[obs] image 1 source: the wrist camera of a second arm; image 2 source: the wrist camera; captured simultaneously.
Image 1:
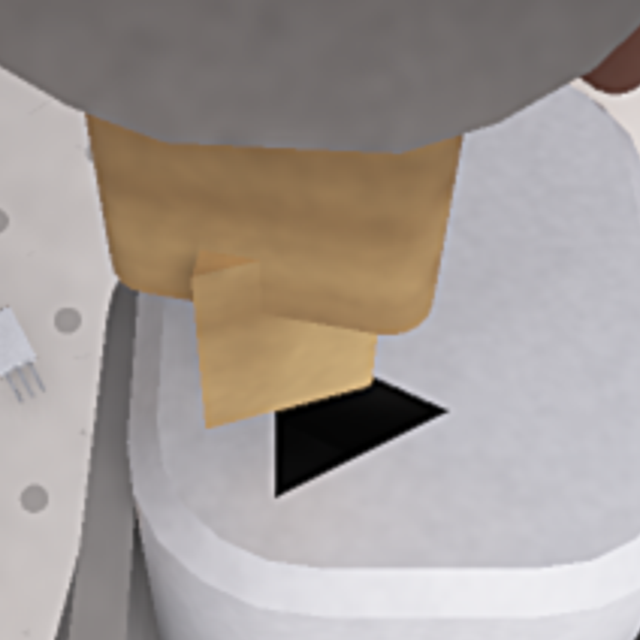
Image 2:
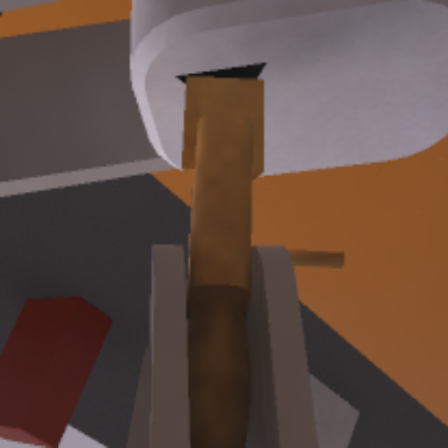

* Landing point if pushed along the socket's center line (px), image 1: (274, 407)
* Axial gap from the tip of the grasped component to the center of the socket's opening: 2.8 mm
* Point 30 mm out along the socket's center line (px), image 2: (232, 379)
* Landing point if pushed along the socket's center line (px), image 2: (222, 68)
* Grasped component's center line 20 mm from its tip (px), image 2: (217, 286)

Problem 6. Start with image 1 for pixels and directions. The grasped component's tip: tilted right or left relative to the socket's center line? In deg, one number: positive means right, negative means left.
-0.1

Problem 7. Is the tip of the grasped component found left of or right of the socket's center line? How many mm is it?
2.5 mm left

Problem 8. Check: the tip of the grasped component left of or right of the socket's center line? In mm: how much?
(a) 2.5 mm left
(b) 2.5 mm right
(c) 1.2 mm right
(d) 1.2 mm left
a
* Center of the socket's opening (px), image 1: (333, 411)
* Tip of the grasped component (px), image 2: (223, 92)
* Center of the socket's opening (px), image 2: (224, 87)

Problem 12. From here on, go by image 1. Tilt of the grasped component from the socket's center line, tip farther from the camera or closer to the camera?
Farther

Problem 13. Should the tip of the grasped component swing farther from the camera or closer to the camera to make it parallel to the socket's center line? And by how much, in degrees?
2.8° closer
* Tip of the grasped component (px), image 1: (274, 369)
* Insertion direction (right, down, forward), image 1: [0.02, 0.55, 0.83]
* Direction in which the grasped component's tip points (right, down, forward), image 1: [0.02, 0.51, 0.86]

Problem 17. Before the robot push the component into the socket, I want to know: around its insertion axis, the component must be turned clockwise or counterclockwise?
Counterclockwise
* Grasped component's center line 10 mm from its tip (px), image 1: (273, 206)
